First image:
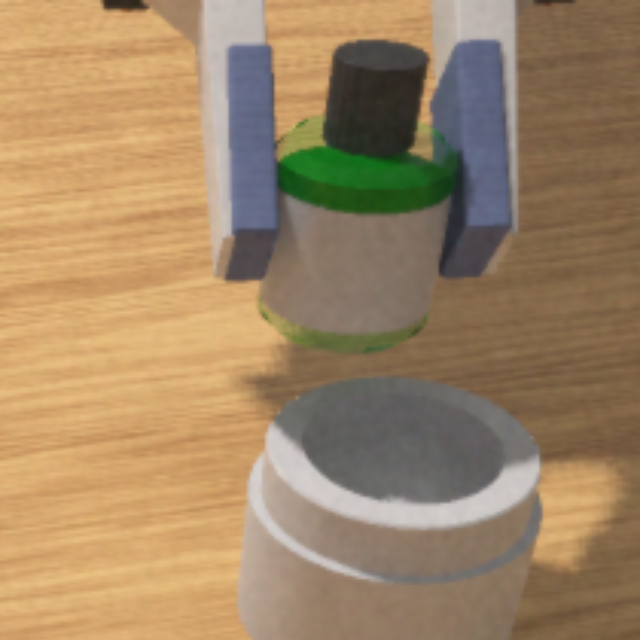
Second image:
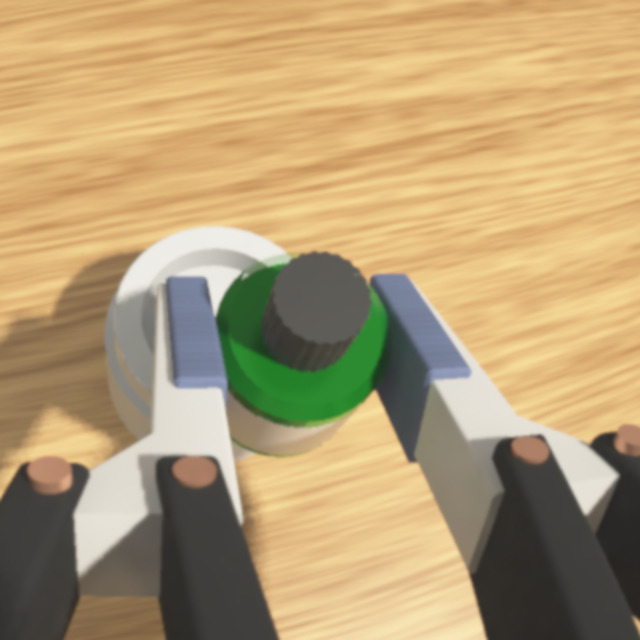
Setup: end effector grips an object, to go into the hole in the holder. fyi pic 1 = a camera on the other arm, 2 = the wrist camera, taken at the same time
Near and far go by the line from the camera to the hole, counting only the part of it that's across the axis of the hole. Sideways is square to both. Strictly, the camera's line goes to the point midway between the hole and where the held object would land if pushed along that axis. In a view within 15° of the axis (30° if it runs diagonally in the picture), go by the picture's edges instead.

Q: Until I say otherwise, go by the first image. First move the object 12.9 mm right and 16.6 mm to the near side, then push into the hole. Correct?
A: Not yet. Tilt the object's top 2.2° to the near side, pivoting on its lower end. Then make that move, and guide it straight in.

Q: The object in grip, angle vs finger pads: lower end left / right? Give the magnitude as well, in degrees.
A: Left, 1.0°
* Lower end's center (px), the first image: (340, 319)
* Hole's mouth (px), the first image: (402, 446)
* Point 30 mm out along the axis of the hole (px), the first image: (436, 267)
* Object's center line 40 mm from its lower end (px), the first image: (380, 59)
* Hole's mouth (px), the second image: (218, 316)
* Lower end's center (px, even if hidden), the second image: (277, 386)
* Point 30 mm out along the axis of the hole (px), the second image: (236, 243)
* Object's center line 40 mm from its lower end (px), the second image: (322, 298)
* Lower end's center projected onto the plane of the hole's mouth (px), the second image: (267, 405)
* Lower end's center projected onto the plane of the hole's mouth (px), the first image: (331, 382)

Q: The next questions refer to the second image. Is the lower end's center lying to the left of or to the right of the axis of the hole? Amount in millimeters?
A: Right, 15.0 mm

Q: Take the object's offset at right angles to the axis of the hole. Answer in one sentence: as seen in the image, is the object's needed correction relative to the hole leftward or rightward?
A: Its needed correction is leftward.

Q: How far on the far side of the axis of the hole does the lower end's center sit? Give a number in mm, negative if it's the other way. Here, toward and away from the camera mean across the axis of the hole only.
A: -14.7

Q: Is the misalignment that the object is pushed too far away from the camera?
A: No
